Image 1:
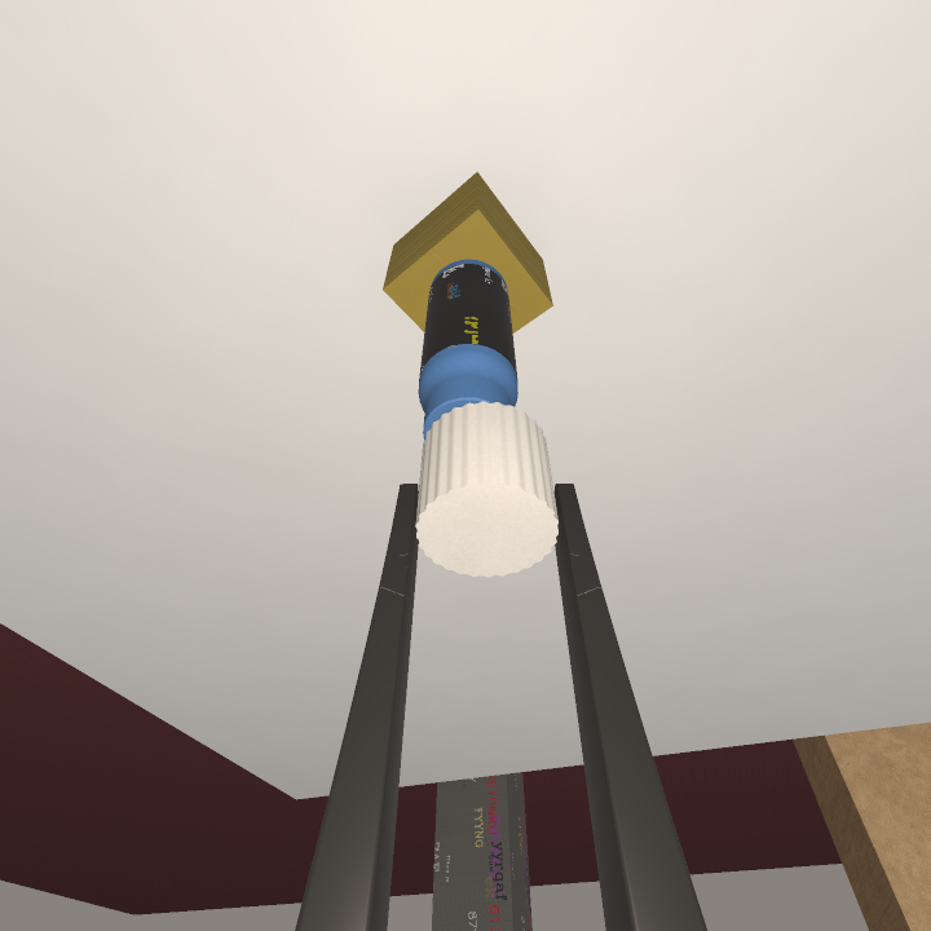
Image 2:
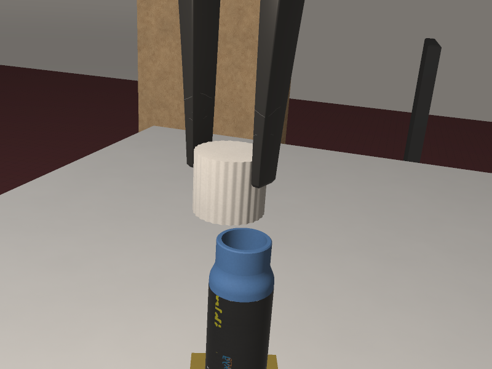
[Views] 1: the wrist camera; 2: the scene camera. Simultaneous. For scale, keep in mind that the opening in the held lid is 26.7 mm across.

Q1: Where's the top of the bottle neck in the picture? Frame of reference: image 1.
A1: x=468, y=435

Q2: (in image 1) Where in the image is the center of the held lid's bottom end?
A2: x=484, y=451

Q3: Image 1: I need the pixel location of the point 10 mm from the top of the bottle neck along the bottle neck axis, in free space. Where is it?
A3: x=468, y=459

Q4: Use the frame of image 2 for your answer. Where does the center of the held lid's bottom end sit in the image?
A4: x=228, y=210

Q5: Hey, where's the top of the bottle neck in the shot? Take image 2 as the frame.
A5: x=244, y=239

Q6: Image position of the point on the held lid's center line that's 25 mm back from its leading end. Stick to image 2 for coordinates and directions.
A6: x=231, y=155

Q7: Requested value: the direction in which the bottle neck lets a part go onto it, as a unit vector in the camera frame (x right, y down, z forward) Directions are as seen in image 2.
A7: [-0.06, 0.94, 0.35]

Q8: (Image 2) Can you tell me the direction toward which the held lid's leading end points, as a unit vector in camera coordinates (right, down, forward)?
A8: [-0.06, 0.94, 0.35]

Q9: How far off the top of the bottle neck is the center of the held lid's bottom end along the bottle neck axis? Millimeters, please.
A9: 15.2 mm

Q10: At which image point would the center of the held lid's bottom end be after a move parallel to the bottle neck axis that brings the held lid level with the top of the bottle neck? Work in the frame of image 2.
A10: x=226, y=241

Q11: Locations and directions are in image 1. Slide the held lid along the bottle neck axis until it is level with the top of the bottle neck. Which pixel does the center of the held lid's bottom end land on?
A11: x=483, y=414

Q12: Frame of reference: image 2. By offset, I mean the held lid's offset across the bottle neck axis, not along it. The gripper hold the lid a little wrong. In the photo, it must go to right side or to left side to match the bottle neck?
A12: Right side

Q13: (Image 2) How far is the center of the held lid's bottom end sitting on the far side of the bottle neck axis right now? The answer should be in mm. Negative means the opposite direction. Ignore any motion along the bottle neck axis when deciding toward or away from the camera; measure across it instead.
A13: -3.4

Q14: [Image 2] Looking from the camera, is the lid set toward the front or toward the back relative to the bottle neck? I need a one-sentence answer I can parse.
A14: It is set toward the front.

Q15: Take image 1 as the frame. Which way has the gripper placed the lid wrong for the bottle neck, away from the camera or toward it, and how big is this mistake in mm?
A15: Toward the camera, 7.3 mm.
